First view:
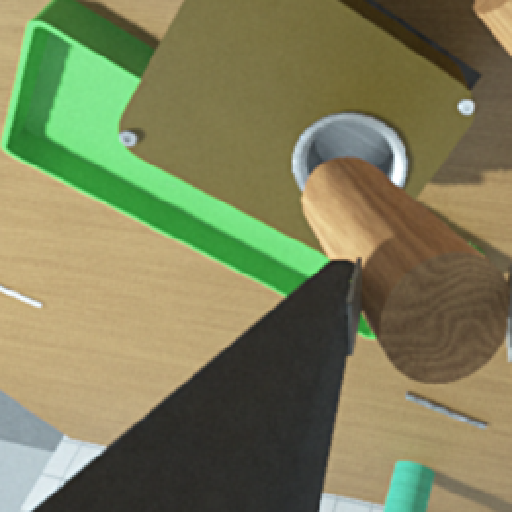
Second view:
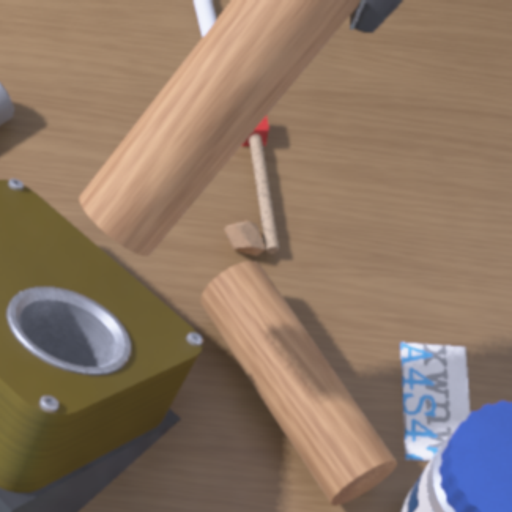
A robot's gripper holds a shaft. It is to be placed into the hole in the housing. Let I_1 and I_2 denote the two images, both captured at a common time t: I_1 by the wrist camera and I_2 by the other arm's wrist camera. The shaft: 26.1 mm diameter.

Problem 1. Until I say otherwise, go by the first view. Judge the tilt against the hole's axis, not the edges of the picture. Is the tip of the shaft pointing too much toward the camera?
No
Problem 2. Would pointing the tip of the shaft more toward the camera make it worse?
No
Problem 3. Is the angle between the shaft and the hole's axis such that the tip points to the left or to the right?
left
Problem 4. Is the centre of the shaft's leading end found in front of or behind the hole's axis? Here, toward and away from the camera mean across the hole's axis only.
in front
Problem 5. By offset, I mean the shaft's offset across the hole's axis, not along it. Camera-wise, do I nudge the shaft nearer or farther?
farther
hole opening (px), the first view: [350, 166]
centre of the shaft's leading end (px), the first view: [346, 198]
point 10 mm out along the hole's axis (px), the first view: [349, 178]
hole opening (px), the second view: [71, 327]
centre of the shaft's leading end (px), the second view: [115, 224]
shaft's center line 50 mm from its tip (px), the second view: [227, 85]
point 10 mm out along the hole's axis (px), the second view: [82, 302]
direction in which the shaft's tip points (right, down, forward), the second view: [-0.64, 0.67, 0.39]
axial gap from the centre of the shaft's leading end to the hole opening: 36 mm
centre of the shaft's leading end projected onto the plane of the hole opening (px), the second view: [74, 319]
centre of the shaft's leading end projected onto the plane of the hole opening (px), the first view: [350, 154]
